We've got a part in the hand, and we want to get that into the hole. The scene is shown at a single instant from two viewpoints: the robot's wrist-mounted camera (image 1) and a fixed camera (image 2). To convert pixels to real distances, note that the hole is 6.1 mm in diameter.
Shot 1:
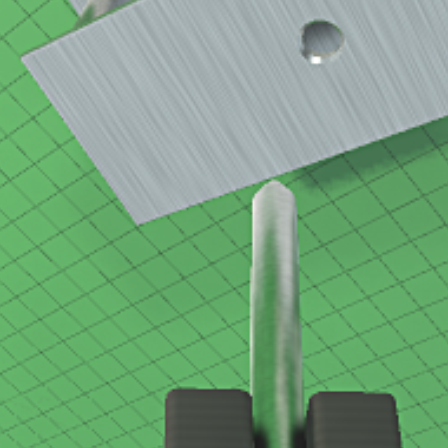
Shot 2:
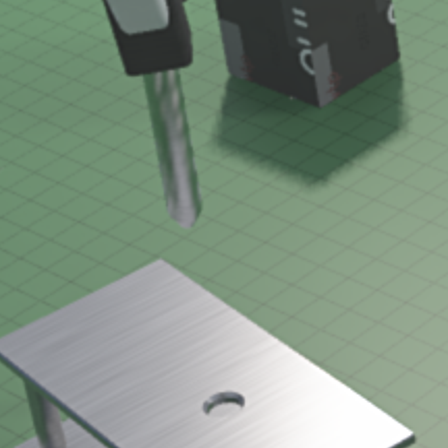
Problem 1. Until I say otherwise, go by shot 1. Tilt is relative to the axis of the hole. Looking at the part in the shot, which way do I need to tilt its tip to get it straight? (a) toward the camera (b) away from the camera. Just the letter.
a
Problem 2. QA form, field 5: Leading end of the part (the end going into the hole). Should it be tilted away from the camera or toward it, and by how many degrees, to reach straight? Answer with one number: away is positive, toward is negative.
-4°
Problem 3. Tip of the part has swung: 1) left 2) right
1
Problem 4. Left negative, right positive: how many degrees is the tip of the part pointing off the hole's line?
-11°
